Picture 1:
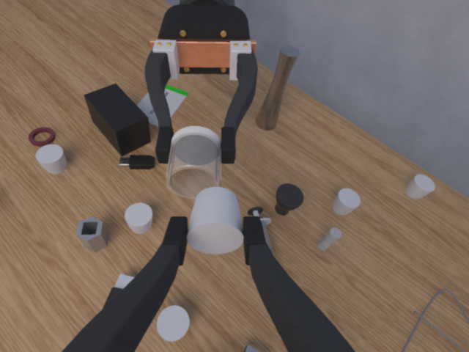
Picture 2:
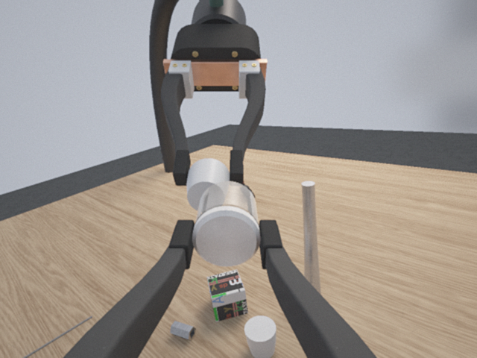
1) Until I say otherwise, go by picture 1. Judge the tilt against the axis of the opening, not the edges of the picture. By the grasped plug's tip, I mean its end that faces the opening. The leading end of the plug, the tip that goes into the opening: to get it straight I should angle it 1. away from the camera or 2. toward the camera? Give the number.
2
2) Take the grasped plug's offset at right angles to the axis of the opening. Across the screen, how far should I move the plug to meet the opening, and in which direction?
13 mm to the left
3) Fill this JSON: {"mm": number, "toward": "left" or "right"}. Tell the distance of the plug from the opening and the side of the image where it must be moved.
{"mm": 13, "toward": "left"}
